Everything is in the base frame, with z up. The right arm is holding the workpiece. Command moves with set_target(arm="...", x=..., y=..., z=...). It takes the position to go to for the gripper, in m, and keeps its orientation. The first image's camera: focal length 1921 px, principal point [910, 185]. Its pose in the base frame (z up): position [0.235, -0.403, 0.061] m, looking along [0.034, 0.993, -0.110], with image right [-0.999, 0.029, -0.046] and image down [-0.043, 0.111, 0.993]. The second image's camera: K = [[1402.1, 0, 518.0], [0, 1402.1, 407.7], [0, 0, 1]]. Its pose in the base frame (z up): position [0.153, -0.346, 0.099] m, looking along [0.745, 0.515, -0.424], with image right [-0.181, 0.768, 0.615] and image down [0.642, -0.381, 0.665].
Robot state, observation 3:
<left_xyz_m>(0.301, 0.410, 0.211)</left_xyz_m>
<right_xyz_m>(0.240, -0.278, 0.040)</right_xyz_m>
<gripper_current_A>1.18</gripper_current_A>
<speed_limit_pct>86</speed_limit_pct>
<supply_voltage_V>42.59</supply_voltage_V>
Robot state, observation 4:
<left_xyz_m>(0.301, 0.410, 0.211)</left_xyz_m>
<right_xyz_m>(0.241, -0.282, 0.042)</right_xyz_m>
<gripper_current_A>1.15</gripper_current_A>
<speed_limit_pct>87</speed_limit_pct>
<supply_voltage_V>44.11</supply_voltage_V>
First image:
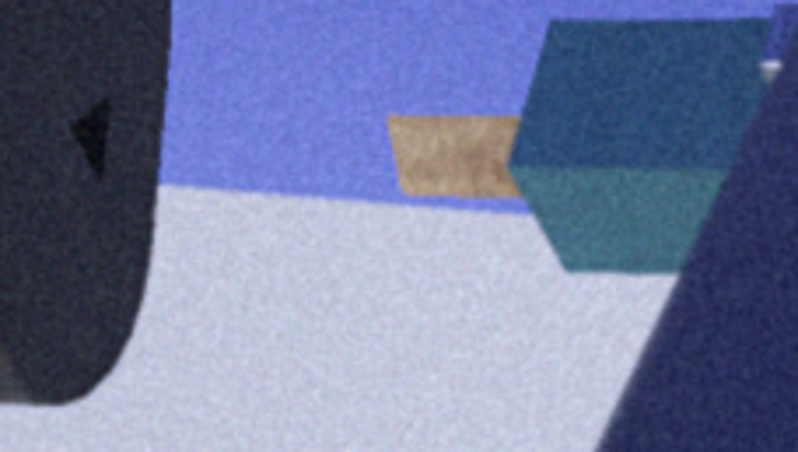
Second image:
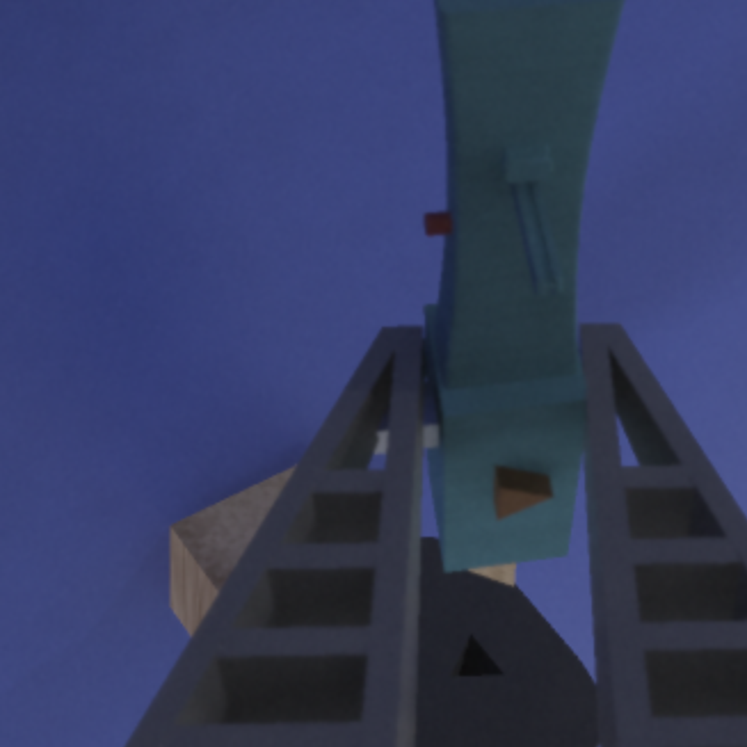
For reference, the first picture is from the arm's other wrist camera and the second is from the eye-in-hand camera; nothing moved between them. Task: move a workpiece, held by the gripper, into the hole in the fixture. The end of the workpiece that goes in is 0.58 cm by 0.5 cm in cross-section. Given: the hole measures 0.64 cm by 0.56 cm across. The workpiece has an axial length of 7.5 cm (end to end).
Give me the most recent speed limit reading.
87%
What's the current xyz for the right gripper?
(0.241, -0.282, 0.042)
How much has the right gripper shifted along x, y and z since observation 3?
(0.001, -0.004, 0.002)
